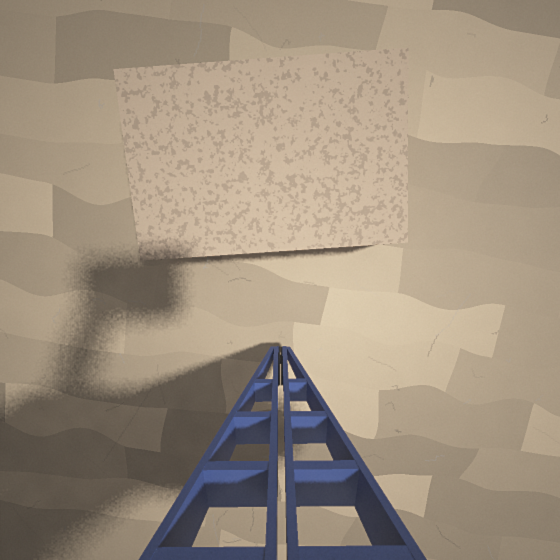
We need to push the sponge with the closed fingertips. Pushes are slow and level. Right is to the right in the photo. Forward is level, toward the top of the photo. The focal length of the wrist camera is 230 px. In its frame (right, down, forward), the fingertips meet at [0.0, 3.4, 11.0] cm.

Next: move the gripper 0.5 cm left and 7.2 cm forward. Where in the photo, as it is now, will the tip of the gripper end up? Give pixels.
[269, 194]

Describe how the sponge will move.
It slides along with almost no turn.
